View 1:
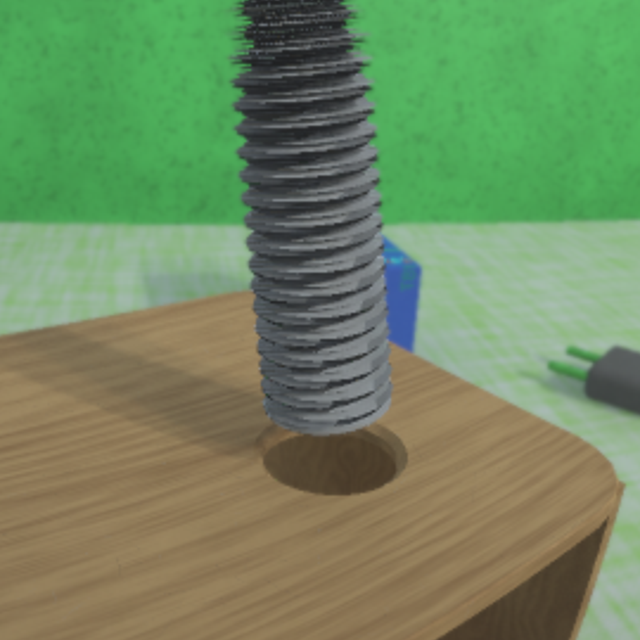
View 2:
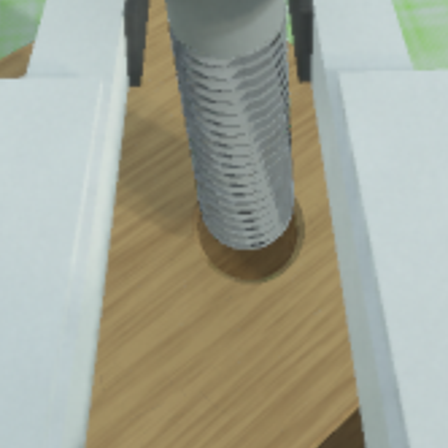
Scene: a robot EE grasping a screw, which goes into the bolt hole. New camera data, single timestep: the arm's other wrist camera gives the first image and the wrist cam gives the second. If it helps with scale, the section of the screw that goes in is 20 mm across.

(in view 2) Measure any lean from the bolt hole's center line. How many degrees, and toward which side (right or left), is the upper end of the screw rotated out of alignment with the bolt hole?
8° to the left

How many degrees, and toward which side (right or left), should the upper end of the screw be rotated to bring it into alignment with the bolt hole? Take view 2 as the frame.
8° to the right

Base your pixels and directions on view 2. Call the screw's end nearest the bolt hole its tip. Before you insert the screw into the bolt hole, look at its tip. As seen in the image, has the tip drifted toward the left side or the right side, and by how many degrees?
The right side, 8 degrees

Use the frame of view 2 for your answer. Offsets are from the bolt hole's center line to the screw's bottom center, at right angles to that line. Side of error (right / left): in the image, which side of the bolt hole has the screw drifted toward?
Left

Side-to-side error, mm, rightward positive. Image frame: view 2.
-0.9 mm

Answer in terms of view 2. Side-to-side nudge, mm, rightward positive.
0.9 mm
